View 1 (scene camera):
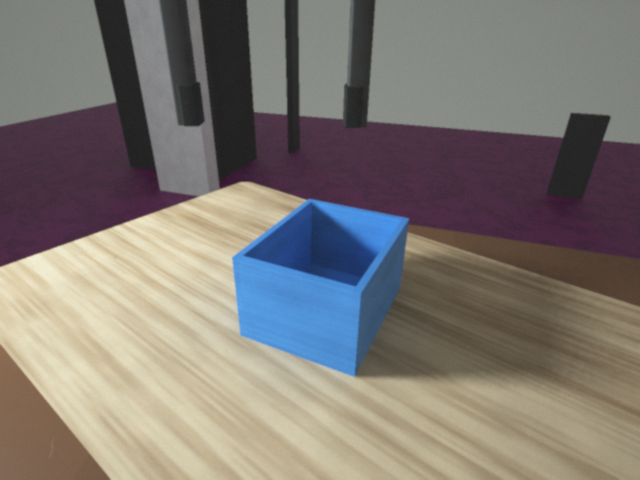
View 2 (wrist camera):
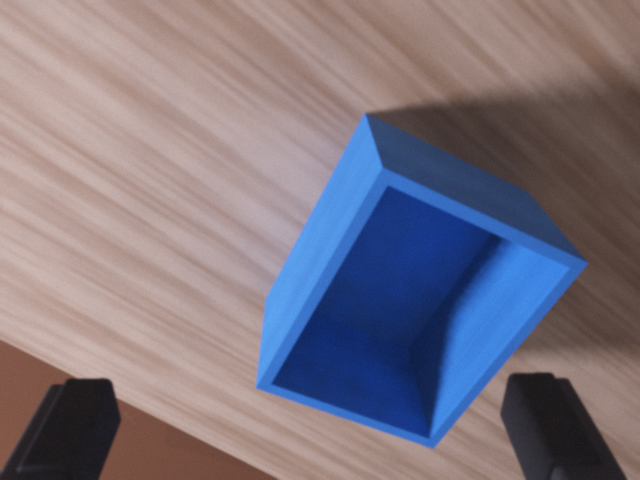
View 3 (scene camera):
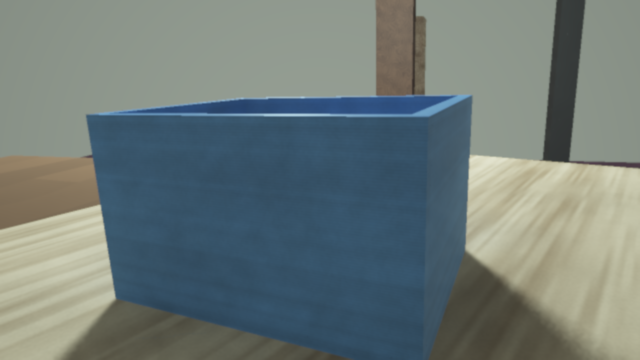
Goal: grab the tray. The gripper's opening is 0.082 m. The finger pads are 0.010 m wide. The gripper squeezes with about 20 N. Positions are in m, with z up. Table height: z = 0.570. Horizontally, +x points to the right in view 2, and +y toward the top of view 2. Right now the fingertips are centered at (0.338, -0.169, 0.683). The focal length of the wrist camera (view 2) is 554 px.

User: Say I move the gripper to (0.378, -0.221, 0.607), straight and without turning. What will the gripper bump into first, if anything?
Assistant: The tray

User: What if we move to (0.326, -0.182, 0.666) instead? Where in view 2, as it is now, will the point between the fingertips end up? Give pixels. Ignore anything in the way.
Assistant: (263, 389)
